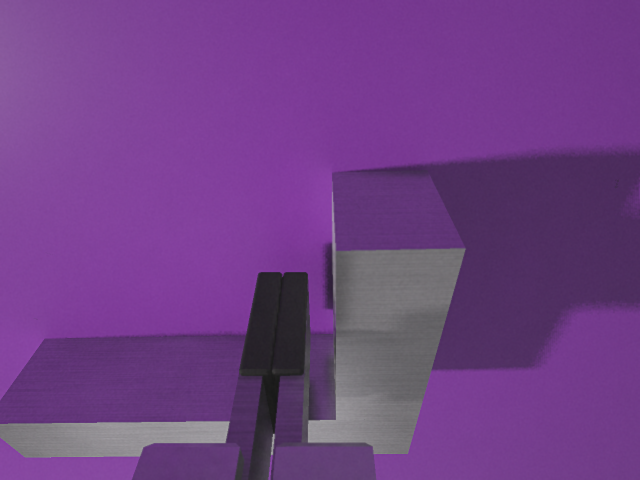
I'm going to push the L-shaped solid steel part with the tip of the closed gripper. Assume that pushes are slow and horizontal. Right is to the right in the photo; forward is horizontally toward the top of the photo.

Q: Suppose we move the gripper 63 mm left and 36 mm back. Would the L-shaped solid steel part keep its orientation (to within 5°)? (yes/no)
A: no
